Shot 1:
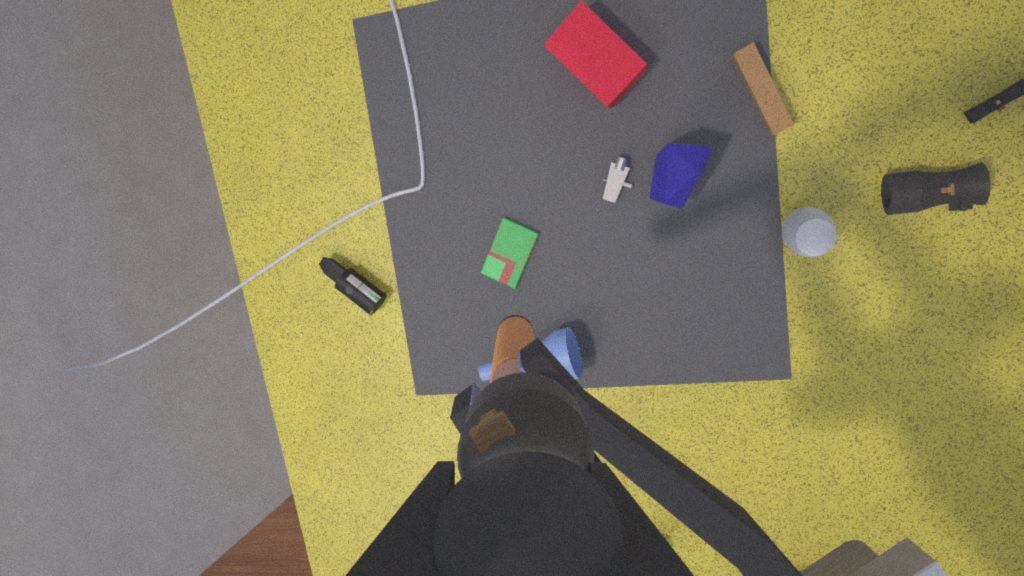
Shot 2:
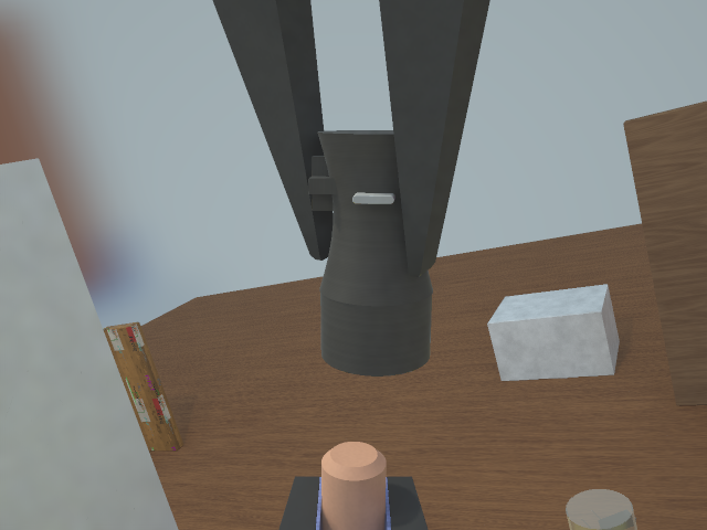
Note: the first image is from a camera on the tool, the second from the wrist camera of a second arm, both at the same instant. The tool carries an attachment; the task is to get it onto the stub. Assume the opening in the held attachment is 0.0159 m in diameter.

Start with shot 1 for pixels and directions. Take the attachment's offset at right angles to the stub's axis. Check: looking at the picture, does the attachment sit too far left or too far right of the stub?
Too far right
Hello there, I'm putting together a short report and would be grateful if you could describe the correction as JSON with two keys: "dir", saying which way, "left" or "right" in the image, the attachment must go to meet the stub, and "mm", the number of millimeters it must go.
{"dir": "left", "mm": 1.8}
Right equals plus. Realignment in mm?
-1.8 mm
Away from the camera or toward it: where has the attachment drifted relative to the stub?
Toward it
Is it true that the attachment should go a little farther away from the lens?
Yes
